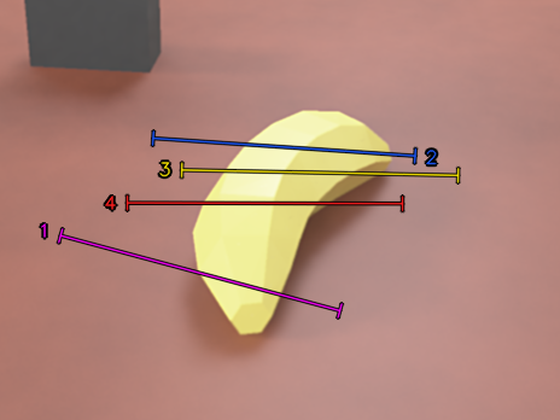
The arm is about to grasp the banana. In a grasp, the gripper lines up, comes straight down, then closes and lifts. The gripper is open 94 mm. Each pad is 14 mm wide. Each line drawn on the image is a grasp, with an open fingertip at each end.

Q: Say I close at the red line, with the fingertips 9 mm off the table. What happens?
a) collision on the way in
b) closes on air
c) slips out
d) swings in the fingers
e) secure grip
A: e
